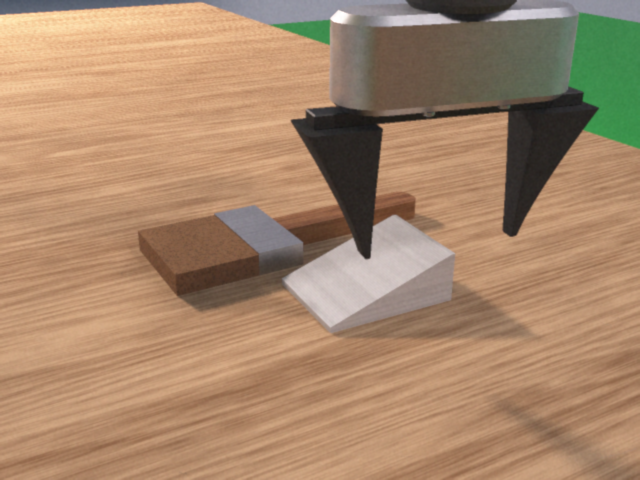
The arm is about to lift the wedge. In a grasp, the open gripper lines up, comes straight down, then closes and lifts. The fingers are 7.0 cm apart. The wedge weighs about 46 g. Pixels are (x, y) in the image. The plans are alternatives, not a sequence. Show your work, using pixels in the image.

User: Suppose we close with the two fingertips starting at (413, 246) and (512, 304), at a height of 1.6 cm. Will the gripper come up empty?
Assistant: Way in: a finger hits the wedge at (415, 227).
Answer: Yes

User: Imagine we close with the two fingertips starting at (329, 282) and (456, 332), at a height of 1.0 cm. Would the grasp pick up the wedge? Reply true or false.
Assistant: Way in: clear.
The fingers overlap it by 0.2 cm from their tips.
They meet a corner or a slope.
That's too steep for friction to hold.
Answer: false
